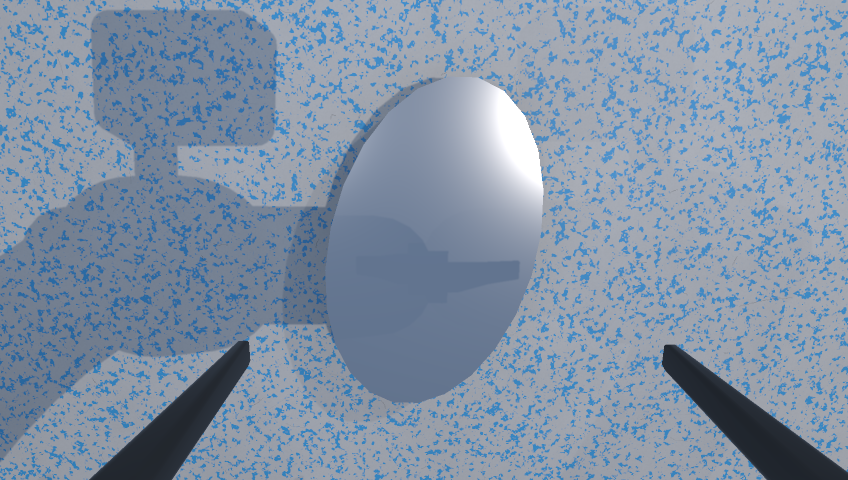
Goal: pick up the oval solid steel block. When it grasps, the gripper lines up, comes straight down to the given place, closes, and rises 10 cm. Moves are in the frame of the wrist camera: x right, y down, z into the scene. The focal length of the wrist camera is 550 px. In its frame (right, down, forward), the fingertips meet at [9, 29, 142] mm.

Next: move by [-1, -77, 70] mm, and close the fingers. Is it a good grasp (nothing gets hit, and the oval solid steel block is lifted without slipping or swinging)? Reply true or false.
false

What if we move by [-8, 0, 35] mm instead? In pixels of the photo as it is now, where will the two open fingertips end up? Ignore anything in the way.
[258, 329] and [589, 332]

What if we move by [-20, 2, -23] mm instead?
[124, 383] and [617, 387]
